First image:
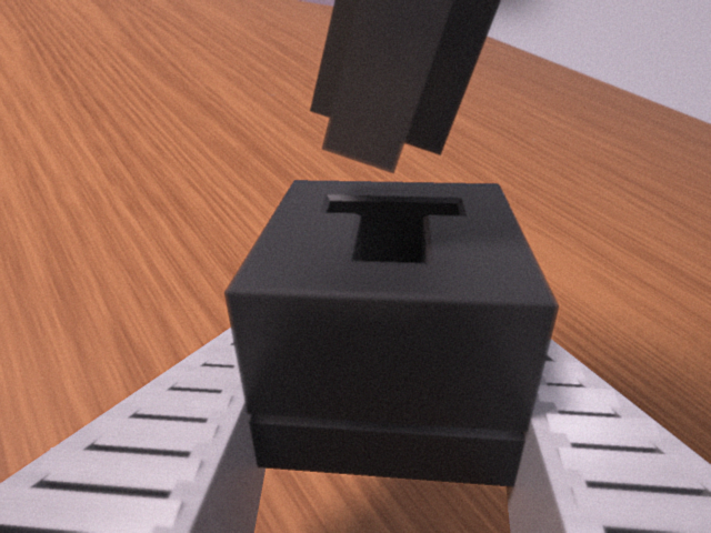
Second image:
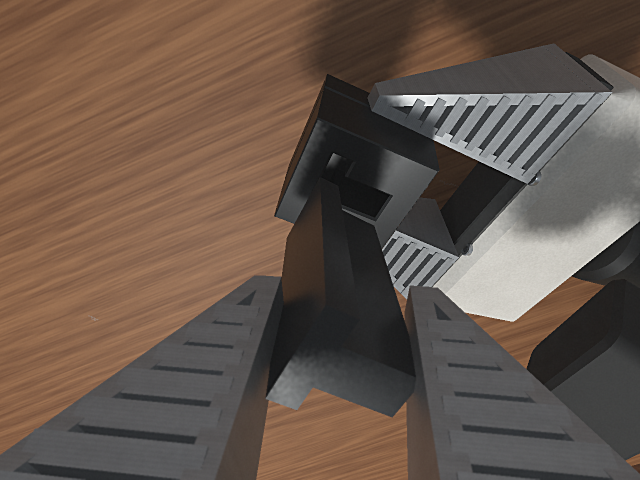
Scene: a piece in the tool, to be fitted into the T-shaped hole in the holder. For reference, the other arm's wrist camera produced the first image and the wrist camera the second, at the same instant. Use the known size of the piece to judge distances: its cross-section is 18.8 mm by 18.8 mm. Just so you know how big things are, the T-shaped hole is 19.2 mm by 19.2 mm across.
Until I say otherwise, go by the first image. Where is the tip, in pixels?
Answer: (370, 140)

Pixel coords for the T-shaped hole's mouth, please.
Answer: (391, 224)

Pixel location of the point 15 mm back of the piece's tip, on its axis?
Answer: (409, 12)

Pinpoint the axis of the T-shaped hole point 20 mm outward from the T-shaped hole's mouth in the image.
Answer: (395, 61)

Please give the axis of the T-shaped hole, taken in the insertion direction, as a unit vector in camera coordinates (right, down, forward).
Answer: [0.02, 0.86, 0.50]

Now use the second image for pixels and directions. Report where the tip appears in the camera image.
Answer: (335, 223)

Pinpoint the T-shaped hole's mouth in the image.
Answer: (351, 195)

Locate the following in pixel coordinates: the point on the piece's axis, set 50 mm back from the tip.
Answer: (350, 356)

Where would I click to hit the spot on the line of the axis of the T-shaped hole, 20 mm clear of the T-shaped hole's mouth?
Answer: (347, 244)

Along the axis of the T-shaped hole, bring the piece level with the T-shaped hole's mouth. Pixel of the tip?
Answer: (337, 199)

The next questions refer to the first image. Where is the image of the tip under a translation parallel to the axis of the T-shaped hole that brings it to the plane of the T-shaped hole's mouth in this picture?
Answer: (370, 215)

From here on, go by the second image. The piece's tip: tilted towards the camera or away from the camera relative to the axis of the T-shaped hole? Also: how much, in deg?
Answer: away, 16°

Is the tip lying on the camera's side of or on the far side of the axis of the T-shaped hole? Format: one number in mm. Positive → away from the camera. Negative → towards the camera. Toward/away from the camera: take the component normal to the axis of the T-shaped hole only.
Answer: 1.9

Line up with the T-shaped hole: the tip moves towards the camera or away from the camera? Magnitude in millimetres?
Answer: towards, 1.9 mm

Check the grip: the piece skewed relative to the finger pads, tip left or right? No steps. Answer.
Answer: left

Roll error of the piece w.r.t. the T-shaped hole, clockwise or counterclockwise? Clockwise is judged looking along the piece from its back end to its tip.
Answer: clockwise

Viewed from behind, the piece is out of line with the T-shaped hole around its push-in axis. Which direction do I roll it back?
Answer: Counterclockwise

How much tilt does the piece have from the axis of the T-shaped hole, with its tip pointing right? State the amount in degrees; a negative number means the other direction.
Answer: -6

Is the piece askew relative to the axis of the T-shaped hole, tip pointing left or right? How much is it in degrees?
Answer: left, 6°
